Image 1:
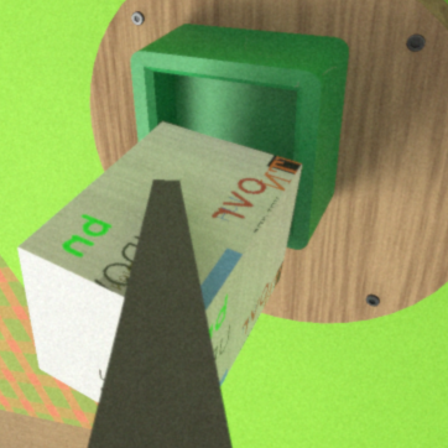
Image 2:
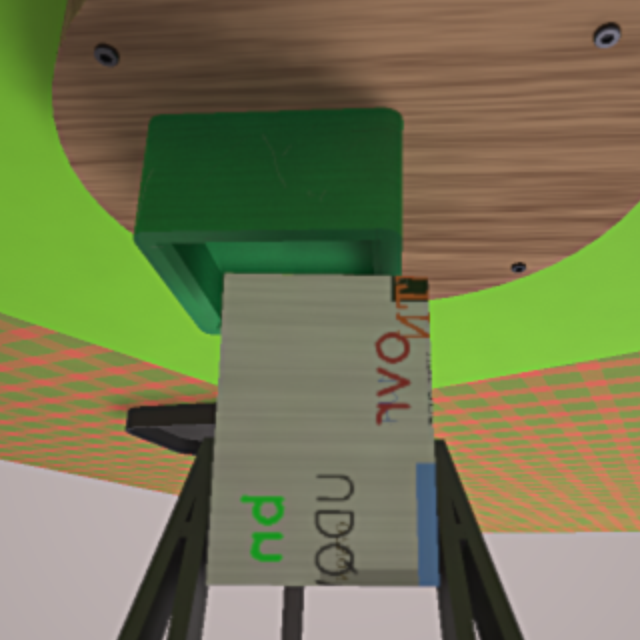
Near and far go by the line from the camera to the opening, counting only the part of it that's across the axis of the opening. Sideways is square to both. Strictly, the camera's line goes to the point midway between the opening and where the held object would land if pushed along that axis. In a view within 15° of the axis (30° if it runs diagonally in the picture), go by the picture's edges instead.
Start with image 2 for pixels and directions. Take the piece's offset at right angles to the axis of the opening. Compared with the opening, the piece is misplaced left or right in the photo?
Right
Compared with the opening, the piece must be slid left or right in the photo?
Left
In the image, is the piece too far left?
No
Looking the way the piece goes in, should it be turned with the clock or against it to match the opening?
Against it
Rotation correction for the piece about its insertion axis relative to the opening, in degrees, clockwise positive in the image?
-6.2
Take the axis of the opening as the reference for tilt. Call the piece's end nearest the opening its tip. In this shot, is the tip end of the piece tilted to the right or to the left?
It's tilted to the left.
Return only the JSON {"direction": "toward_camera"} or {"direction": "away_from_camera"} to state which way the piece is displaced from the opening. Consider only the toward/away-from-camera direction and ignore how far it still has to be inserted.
{"direction": "toward_camera"}
